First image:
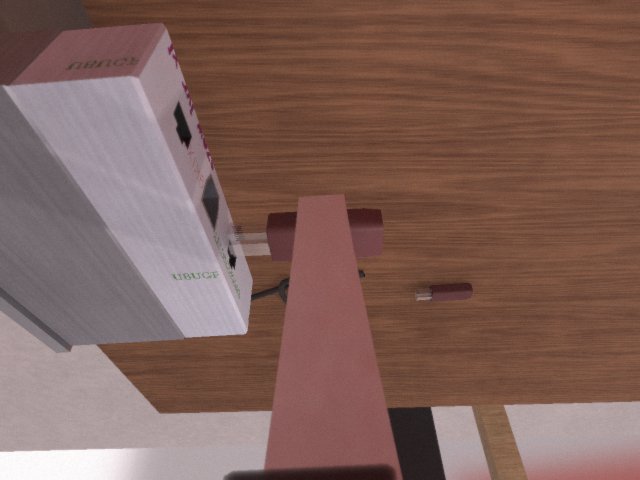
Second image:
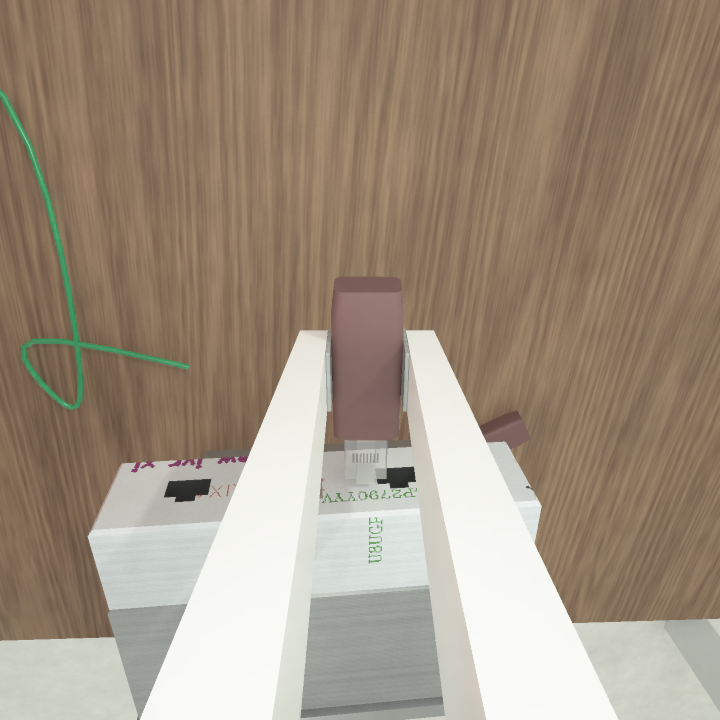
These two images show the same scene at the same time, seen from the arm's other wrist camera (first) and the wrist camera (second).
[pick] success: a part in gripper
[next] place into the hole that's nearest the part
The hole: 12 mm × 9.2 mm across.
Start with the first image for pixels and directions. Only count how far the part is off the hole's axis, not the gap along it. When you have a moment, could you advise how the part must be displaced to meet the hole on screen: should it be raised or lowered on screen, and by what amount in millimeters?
Lowered, 5.8 mm
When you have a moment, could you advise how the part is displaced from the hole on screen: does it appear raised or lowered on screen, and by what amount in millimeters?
Raised, 5.8 mm
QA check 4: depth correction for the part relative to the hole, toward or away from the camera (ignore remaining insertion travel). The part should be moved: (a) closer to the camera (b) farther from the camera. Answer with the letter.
b
